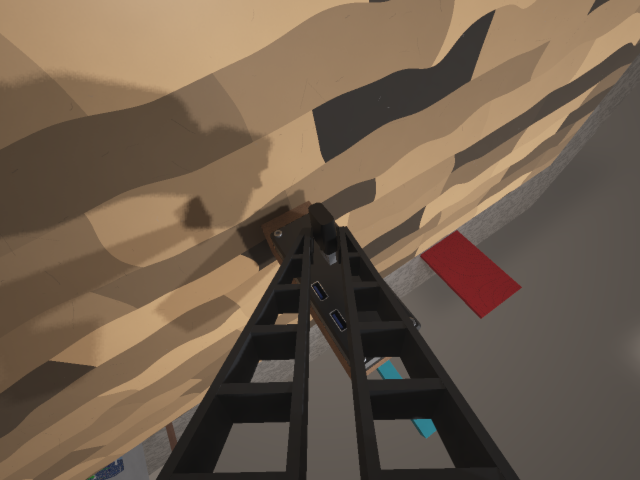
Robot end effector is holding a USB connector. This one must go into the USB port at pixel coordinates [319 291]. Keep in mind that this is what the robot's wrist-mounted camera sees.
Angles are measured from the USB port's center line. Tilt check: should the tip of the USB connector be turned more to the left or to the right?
left
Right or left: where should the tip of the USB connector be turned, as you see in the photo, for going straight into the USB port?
left
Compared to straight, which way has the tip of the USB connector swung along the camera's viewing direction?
Toward the camera
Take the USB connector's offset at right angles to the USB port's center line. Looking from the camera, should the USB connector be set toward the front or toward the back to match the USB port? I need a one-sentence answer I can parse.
It should be set toward the front.
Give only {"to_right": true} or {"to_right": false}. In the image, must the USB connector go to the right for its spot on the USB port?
{"to_right": false}
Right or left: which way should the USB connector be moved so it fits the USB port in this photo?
left
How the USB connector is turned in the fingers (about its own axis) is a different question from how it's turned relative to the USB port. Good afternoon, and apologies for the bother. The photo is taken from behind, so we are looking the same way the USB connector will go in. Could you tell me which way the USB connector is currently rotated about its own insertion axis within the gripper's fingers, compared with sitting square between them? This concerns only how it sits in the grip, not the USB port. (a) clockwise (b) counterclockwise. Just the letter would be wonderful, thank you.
b
